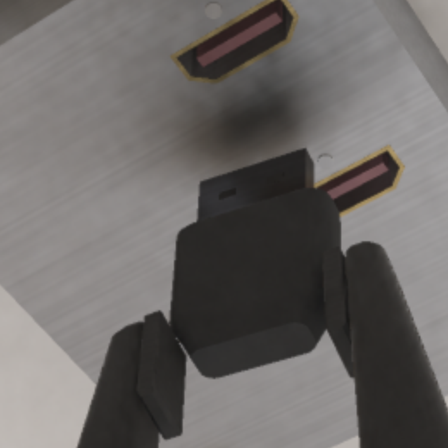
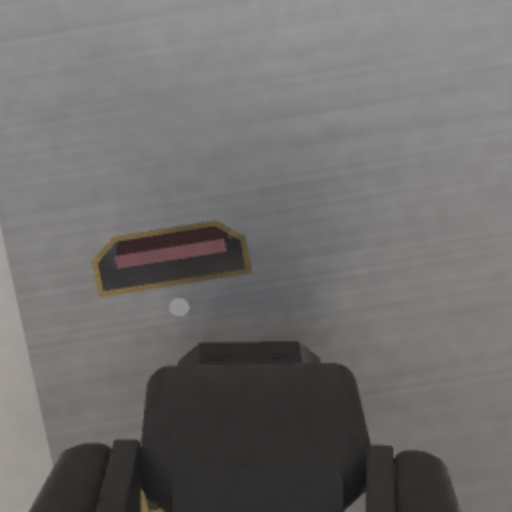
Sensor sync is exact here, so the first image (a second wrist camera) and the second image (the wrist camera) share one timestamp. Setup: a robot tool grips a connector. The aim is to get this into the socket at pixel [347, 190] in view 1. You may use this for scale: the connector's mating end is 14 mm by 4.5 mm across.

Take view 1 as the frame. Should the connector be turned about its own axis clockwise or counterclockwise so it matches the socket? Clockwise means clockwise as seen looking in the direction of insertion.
counterclockwise

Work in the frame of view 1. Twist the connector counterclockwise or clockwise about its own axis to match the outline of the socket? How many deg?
10° counterclockwise

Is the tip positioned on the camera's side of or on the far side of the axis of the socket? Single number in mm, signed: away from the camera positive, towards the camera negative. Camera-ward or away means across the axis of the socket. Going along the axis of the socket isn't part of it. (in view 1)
-5.7

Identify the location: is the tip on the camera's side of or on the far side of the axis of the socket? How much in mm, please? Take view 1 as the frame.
5.7 mm to the camera's side

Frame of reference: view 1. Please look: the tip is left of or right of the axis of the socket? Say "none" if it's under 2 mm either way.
left

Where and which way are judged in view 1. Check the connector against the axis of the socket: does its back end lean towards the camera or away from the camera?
away

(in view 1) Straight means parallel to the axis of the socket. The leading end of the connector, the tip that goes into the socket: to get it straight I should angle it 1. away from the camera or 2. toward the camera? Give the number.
1

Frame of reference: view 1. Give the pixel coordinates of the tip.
(259,176)

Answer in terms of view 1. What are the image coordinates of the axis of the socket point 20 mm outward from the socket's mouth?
(352,288)

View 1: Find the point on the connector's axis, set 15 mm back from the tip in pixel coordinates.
(256,260)

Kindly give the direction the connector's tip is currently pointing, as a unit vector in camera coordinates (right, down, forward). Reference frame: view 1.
[0.04, -0.73, 0.68]

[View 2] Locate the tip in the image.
(249,362)

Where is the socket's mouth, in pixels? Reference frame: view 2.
(170,256)

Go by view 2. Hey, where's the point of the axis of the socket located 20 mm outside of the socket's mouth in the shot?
(154,342)

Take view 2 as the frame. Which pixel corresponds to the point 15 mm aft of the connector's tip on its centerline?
(253,423)

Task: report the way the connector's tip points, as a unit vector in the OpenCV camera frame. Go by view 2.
[-0.07, -0.15, 0.99]

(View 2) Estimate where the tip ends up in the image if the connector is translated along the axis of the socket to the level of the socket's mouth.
(250,342)

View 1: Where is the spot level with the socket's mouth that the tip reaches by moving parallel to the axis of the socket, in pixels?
(259,154)

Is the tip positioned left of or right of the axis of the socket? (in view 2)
right
